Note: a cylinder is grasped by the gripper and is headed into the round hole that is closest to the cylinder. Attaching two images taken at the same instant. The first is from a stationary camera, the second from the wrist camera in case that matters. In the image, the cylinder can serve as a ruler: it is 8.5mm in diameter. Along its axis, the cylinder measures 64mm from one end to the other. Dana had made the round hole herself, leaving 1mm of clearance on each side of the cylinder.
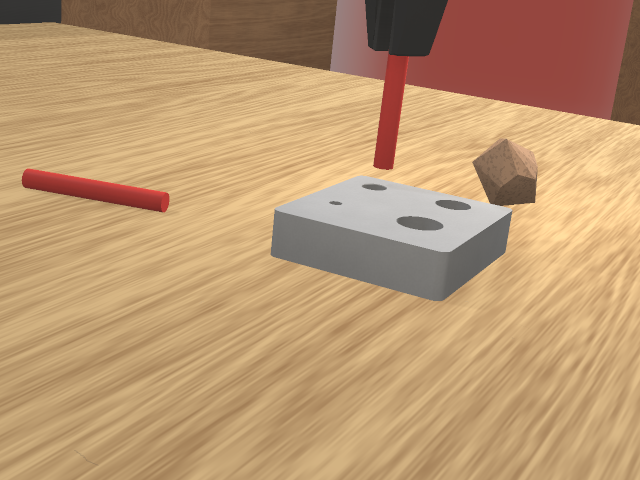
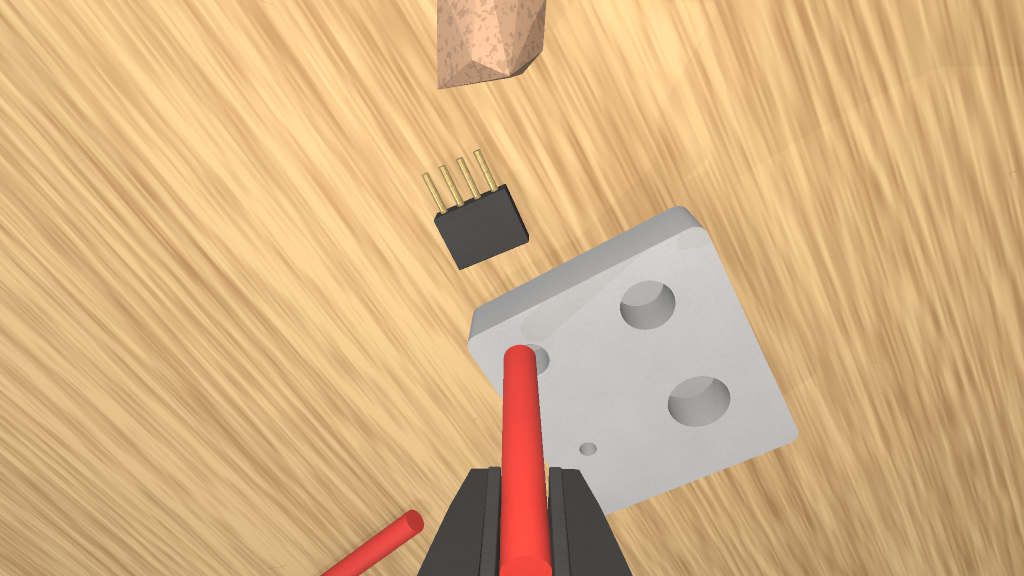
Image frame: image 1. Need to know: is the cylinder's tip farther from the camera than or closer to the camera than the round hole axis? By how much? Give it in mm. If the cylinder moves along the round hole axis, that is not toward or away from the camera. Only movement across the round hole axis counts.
5.8 mm farther

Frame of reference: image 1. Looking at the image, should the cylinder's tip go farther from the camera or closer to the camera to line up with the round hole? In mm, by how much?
5.8 mm closer

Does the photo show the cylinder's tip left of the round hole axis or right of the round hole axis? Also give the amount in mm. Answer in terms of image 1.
2.7 mm right

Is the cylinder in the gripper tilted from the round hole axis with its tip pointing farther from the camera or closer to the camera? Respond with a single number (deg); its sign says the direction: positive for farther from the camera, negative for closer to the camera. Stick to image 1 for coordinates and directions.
1.2

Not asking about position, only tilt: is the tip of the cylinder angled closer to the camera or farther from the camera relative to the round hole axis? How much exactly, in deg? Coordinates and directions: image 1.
1.2° farther
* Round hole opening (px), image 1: (374,186)
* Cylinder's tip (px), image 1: (383,166)
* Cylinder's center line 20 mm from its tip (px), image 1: (389,120)
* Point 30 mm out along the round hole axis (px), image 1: (382,116)
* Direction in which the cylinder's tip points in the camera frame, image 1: [-0.11, 0.94, 0.33]
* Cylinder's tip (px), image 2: (519,358)
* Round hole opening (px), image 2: (530,361)
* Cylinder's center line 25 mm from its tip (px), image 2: (521,419)
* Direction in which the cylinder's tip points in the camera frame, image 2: [0.00, -0.42, 0.91]
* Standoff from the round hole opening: 7.6 mm
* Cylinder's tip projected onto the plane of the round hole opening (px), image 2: (520,343)
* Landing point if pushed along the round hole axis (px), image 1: (380,184)
